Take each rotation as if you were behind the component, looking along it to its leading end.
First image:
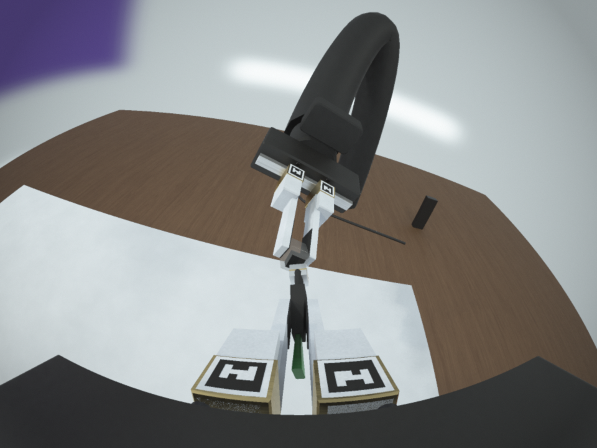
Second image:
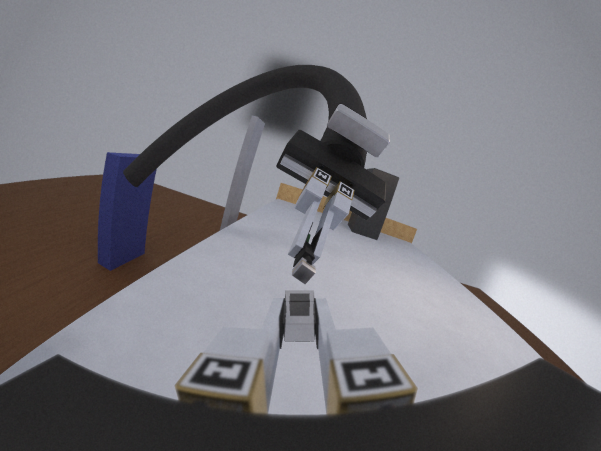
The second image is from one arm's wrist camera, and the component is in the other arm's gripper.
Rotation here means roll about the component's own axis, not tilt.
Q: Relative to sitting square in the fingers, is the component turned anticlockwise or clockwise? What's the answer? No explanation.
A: anticlockwise

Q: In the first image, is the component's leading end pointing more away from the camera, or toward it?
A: away

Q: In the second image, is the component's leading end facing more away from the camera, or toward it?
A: toward
